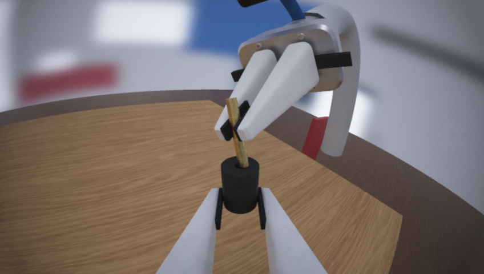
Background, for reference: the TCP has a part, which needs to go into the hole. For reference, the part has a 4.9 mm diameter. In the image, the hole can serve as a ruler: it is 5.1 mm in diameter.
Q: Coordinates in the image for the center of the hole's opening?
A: (240, 165)
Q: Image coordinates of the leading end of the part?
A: (243, 165)
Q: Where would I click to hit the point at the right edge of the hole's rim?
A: (245, 165)
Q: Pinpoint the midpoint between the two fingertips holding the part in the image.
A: (230, 135)
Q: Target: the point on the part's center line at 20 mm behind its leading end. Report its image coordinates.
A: (235, 123)
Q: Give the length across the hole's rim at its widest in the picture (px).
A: 11
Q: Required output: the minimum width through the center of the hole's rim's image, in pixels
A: 6
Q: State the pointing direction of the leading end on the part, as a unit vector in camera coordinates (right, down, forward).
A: [0.18, 0.95, 0.27]
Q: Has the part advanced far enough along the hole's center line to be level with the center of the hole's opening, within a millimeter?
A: yes
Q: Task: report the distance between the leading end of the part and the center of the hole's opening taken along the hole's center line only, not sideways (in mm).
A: 0.6
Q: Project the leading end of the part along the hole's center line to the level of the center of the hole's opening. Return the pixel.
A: (243, 166)
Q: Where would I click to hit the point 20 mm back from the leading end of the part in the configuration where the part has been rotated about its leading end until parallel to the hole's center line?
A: (244, 124)
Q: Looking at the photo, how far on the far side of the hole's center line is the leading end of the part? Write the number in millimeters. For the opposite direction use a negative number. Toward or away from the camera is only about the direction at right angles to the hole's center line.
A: -1.2
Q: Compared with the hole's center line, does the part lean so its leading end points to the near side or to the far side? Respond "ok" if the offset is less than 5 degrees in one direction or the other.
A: near side
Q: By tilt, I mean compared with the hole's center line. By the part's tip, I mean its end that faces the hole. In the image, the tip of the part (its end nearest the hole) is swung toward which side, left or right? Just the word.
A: right
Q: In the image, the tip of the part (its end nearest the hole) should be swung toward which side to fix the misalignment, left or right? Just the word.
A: left
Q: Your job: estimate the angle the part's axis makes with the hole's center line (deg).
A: 12.7
